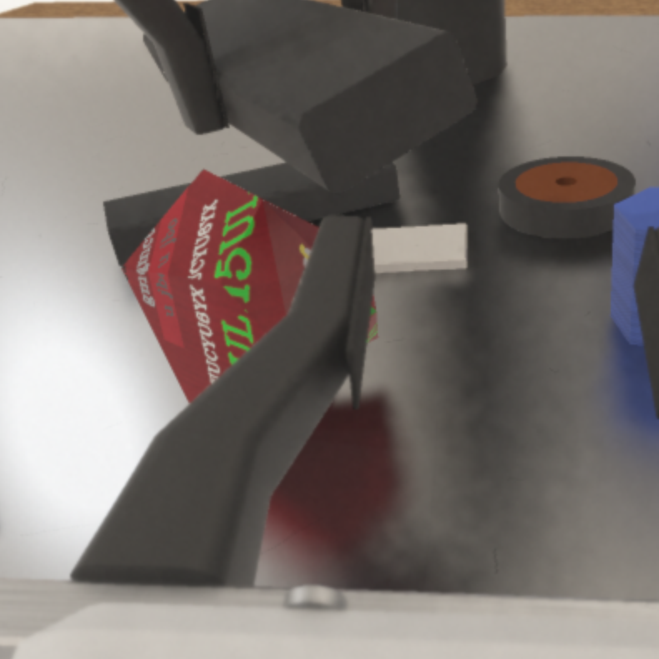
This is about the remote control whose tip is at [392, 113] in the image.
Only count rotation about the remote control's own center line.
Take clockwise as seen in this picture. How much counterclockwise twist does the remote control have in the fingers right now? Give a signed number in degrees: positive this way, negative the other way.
+16
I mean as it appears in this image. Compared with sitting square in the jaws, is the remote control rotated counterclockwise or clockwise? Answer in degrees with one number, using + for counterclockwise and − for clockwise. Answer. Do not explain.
+16
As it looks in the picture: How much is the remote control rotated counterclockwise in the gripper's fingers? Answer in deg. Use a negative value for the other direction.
+16
